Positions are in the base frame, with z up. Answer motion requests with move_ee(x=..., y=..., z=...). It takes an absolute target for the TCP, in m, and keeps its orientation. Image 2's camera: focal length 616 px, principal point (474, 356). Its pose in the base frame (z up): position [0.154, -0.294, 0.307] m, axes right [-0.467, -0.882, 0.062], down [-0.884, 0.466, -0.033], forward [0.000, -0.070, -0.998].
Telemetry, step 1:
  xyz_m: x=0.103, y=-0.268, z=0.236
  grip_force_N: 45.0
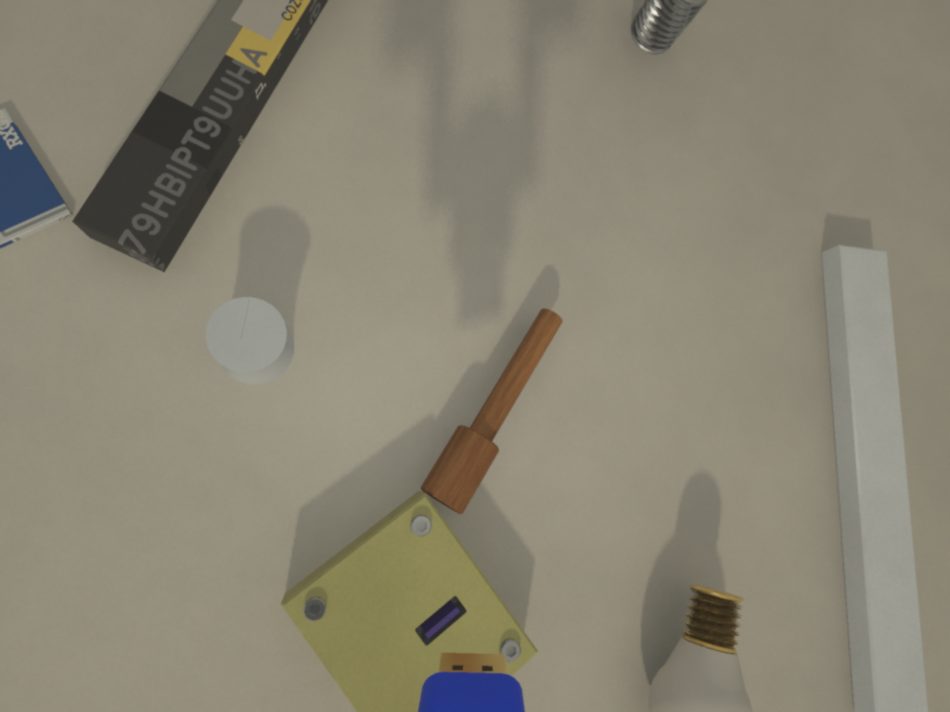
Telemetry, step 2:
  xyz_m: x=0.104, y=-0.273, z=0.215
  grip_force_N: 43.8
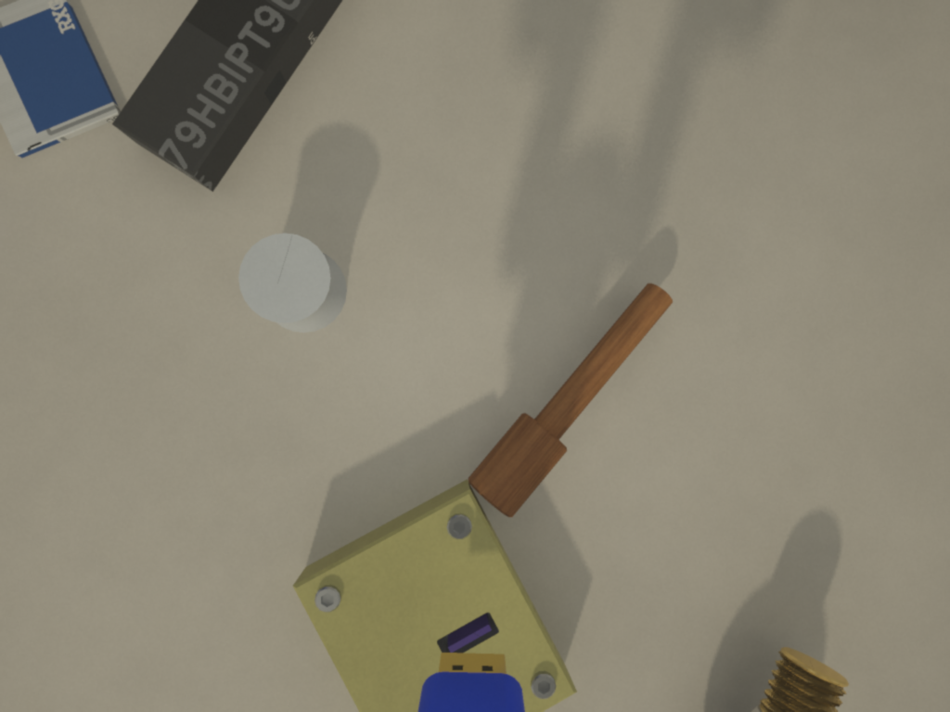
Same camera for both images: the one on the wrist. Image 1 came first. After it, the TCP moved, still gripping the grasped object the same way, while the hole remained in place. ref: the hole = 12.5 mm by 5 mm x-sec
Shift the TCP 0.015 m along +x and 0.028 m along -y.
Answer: move_ee(x=0.119, y=-0.301, z=0.215)
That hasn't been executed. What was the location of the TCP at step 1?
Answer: x=0.103, y=-0.268, z=0.236
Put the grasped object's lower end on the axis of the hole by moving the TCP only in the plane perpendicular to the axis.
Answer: move_ee(x=0.104, y=-0.273, z=0.215)
